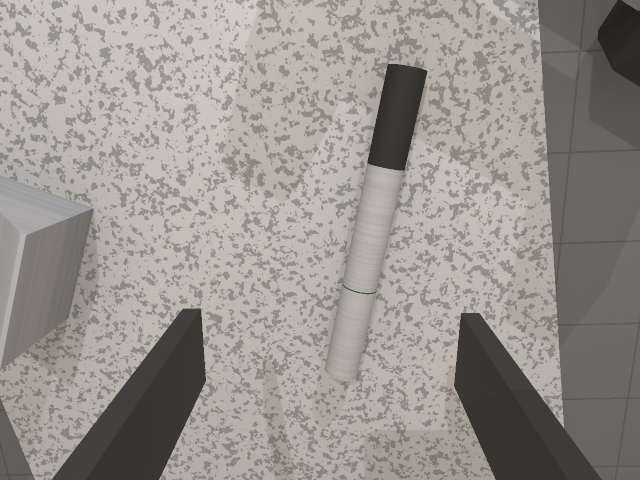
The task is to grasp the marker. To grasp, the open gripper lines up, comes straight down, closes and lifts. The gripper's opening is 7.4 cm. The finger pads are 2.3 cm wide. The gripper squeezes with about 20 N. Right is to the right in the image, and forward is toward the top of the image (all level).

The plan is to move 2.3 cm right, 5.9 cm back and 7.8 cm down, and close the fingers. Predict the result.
It's held firmly, and lifts cleanly.

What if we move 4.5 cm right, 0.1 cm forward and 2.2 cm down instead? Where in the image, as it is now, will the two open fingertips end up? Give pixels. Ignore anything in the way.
[355, 311] and [576, 315]

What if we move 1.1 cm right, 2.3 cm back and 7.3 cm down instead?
[273, 312] and [434, 315]

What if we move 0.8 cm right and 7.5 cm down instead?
[267, 264] and [431, 266]

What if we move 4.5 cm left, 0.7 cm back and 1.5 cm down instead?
[82, 338] and [304, 342]

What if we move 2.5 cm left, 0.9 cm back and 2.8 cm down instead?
[159, 326] and [364, 330]

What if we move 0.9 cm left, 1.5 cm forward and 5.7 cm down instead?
[218, 242] and [401, 244]

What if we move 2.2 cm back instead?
[209, 407] and [450, 412]

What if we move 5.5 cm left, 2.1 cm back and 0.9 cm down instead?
[51, 385] and [275, 390]
